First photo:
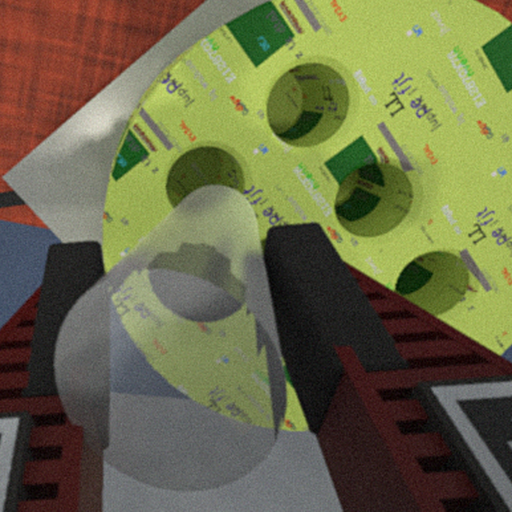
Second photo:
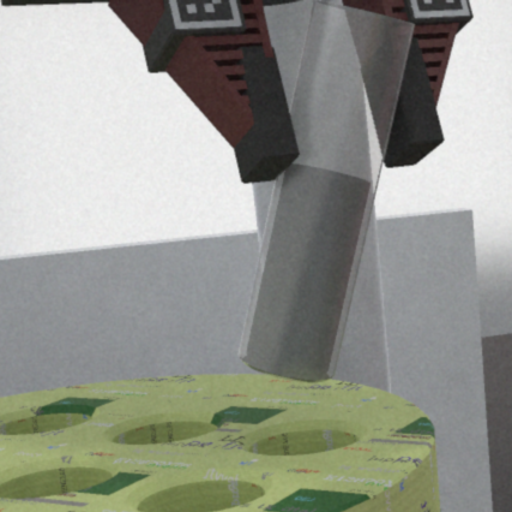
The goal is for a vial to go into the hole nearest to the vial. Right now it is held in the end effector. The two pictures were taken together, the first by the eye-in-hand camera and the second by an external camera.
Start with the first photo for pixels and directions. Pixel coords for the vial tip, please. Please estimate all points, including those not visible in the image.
[215, 223]
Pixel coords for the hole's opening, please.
[206, 186]
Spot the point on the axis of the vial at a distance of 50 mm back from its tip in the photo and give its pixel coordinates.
[197, 276]
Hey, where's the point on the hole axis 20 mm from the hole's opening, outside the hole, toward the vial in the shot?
[219, 204]
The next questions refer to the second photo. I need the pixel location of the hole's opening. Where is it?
[303, 436]
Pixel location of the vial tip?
[285, 368]
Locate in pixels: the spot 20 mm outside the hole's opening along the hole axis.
[295, 352]
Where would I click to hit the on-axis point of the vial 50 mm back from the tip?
[331, 161]
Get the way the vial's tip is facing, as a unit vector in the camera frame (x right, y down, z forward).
[-0.22, 0.96, 0.17]
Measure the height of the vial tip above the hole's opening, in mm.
15.1 mm
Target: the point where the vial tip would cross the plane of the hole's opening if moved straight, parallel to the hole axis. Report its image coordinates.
[291, 430]
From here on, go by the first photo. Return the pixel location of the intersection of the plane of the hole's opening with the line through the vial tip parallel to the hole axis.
[206, 208]
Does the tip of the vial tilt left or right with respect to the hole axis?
right
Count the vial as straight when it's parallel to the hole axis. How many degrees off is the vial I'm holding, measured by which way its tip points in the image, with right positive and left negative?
16°
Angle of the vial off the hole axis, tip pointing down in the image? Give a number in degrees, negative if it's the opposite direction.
8
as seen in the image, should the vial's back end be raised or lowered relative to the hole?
it should be lowered.
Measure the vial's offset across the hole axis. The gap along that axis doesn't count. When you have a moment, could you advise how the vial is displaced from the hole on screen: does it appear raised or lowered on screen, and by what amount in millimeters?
Lowered, 7.5 mm
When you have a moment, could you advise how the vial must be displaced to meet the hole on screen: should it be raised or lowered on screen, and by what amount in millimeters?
Raised, 7.5 mm
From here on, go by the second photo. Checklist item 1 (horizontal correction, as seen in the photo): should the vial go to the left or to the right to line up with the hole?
Right
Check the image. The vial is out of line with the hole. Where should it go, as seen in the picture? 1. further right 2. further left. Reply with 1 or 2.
1
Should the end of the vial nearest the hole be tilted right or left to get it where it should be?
right
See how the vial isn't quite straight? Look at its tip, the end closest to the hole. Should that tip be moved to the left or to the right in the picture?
Right
